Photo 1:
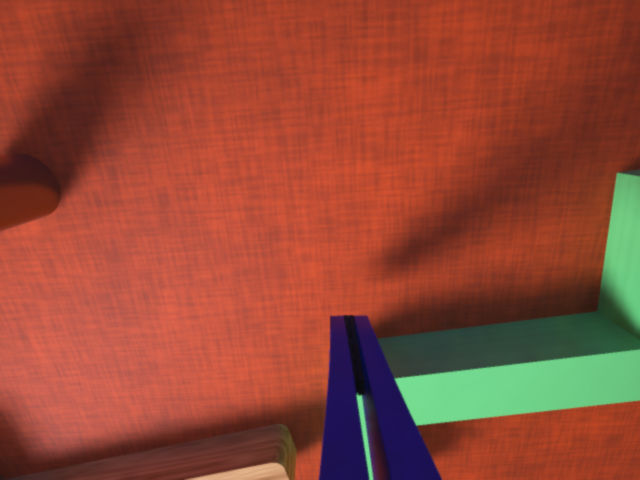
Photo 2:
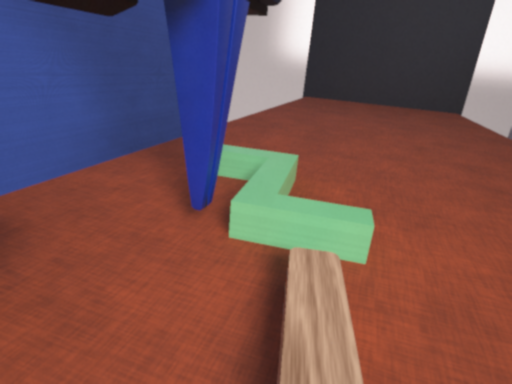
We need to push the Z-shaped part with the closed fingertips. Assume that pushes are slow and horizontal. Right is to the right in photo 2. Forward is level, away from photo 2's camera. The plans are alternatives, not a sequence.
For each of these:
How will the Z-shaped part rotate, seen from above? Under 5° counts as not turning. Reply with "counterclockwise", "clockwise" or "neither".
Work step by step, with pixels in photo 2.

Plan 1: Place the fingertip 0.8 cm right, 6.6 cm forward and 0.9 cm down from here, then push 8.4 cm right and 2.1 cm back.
Center of mass: [270, 187]
Path: [224, 185] to [331, 202]
Looking along the push, its line passes 0.6 cm left of the center of mass.
Pushing on the left turns it clockwise.
Answer: clockwise

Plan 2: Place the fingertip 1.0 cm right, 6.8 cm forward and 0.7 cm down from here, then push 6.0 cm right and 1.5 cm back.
Center of mass: [270, 187]
Path: [226, 182] to [301, 194]
Looking along the push, its line passes 0.9 cm left of the center of mass.
Pushing on the left turns it clockwise.
Answer: clockwise

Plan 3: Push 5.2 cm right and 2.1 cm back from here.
Center of mass: [270, 187]
Path: [202, 206] to [288, 228]
Looking along the push, its line passes 6.4 cm right of the center of mass.
Pushing on the right turns it counterclockwise.
Answer: counterclockwise

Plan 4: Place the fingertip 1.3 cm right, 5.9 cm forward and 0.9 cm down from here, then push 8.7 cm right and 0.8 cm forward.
Center of mass: [270, 187]
Path: [229, 188] to [335, 193]
Looking along the push, its line passes 1.1 cm left of the center of mass.
Pushing on the left turns it clockwise.
Answer: clockwise

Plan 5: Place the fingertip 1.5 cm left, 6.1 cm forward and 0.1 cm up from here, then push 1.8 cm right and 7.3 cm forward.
Center of mass: [270, 187]
Path: [194, 173] to [225, 152]
Looking along the push, its line passes 6.1 cm left of the center of mass.
Pushing on the left turns it clockwise.
Answer: clockwise
